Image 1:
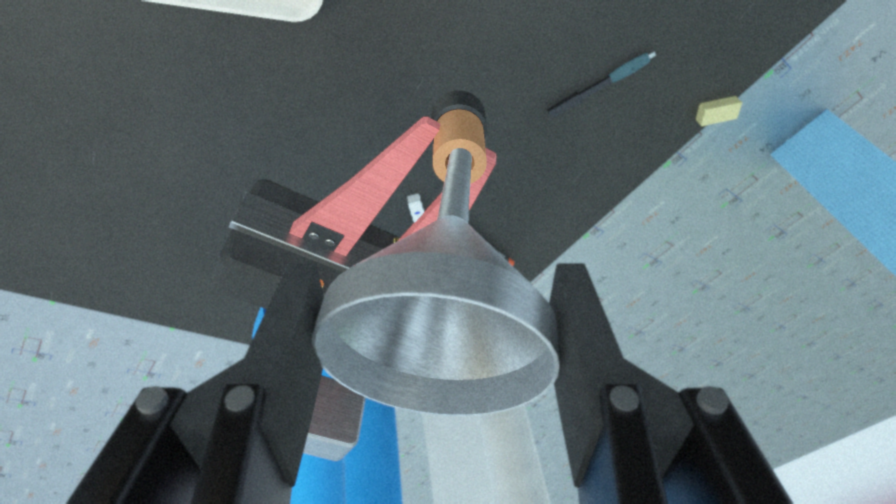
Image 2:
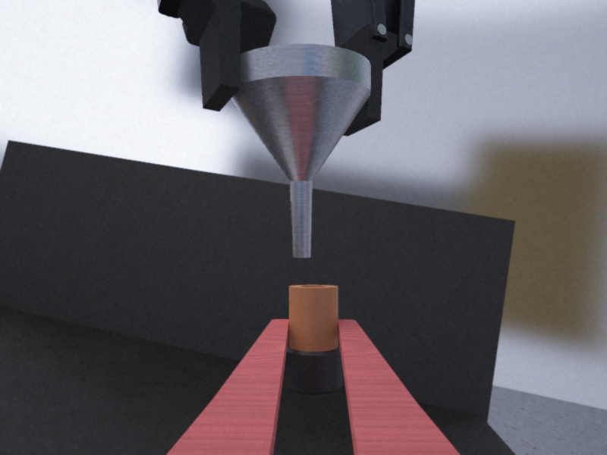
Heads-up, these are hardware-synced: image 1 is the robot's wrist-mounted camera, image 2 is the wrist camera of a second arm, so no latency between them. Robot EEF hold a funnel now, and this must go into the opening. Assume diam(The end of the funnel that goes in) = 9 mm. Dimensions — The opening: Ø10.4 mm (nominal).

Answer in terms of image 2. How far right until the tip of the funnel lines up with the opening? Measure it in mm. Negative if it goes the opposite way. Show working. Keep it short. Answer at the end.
Tip at [302, 256], opening at [313, 286]
Gap along the axis ≈ 11.6 mm
Pushed straight in, it lands at [301, 285]
Its miss has a component of 11.5 px left
Scale that way ≈ 2.51 px/mm
Offset = 11.5 / 2.51 = 4.6 mm
Answer: 4.6
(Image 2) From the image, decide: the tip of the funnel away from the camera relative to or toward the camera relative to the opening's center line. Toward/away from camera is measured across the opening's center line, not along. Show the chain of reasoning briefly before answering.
Image 2: tip at [302, 256], opening at [313, 286]
Image 1: tip at [460, 157], opening at [459, 163]
Let g be the gap along the axis, d the offset away from image 2's camera, and s the offset to the right in image 2
s ≈ -4.6 mm
In image 2 it looks 12.1 mm out along the axis: 1.0 g + 0.06 d = 12.1
In image 1 it looks -2.0 mm out along the axis: 0.52 g - 0.73 d + 0.45 s = -2.0
Solving: g = 11.6 mm, d = 8.2 mm
Answer: away
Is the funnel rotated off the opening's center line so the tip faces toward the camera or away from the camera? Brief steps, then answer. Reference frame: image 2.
If it were straight, the funnel would be seen about 91° from end-on
It's seen about 81° from end-on
Its back end leans 91 - 81 = 10° toward the camera, so its tip points away from the camera
Answer: away
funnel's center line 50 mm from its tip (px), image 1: [444, 280]
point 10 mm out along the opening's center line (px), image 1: [460, 178]
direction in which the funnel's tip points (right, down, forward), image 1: [0.10, -0.76, 0.65]
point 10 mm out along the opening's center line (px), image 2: [313, 260]
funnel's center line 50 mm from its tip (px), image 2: [300, 132]
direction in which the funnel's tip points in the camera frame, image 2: [0.01, 1.00, 0.09]
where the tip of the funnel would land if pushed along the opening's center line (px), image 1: [460, 139]
